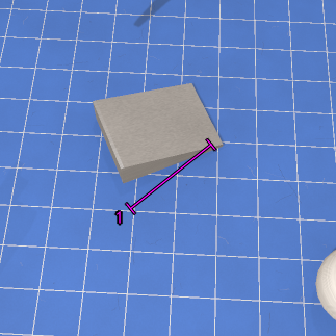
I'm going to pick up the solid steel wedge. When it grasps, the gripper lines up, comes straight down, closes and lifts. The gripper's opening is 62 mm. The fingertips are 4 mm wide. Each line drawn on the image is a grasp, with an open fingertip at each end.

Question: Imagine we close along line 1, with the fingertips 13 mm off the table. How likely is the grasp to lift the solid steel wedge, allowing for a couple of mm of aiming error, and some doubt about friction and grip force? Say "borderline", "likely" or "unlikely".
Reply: unlikely
